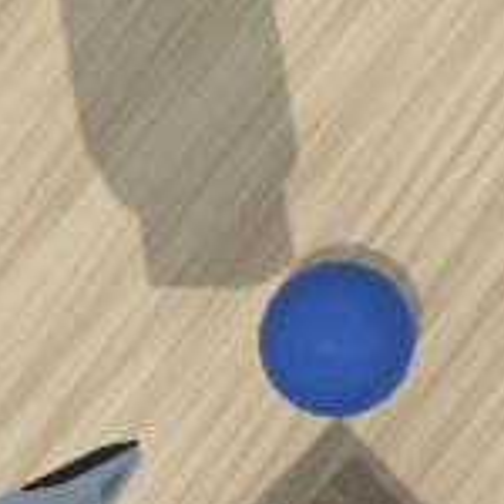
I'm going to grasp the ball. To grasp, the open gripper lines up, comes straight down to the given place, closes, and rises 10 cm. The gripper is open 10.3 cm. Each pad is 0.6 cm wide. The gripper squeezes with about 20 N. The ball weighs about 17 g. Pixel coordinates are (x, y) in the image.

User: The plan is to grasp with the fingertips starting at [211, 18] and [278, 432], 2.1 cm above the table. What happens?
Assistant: A finger catches its edge, and pushes it aside.
